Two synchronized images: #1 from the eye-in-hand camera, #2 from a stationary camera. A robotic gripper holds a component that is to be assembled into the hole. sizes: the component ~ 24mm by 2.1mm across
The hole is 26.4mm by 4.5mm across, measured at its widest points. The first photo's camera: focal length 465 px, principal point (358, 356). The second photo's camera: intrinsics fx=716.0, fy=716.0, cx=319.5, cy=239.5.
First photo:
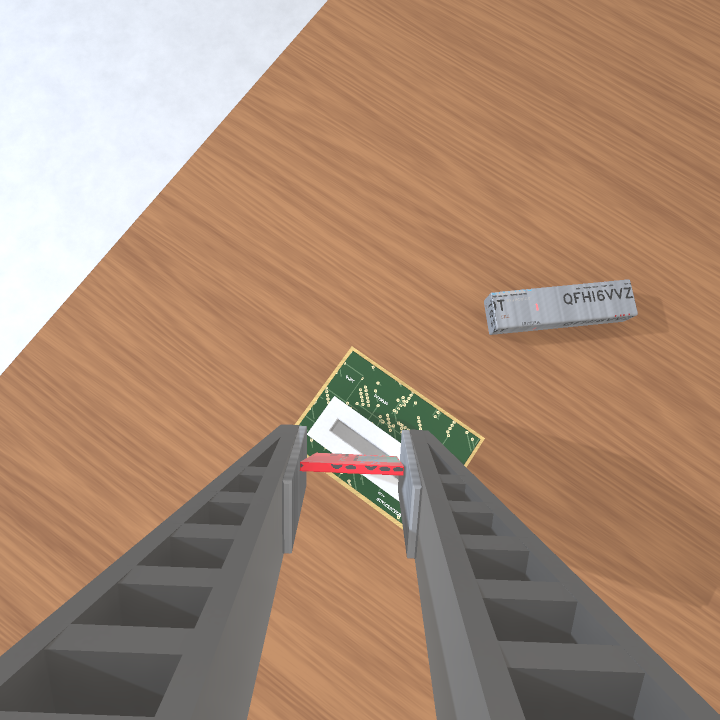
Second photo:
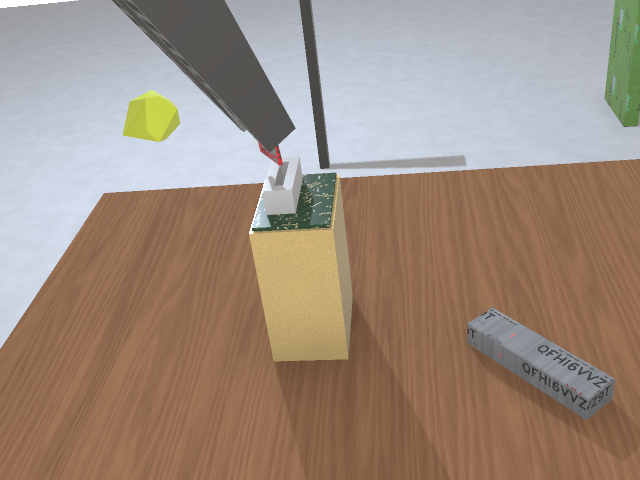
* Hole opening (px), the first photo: (367, 448)
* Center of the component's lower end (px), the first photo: (356, 457)
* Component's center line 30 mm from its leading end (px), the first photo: (351, 467)
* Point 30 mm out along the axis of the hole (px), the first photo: (371, 448)
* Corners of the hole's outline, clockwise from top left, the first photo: (338, 418), (405, 467), (398, 479), (329, 430)
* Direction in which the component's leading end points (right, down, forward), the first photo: [0.03, 0.14, 0.99]
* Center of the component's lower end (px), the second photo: (271, 158)
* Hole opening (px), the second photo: (281, 173)
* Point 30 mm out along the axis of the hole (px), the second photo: (273, 119)
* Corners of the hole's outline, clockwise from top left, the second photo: (280, 161), (288, 161), (282, 185), (274, 185)
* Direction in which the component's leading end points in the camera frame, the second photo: [0.19, 0.83, 0.52]
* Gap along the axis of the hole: 8.3 mm
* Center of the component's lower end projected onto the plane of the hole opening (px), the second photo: (273, 172)
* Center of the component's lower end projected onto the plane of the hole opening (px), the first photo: (356, 457)
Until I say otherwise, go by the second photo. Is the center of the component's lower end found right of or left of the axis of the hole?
Left
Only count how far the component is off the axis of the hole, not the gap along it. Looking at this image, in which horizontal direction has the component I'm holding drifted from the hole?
To the left.
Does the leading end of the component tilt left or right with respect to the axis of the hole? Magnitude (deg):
Right, 4 degrees
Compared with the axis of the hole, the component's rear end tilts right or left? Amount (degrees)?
Left, 4 degrees
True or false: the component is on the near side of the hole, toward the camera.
False
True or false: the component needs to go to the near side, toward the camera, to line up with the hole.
True
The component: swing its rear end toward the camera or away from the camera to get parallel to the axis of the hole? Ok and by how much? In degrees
Toward, 1 degree
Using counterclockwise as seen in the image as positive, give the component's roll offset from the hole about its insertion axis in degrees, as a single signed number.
33
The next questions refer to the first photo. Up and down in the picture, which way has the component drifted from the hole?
Down
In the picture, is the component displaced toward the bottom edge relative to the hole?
Yes
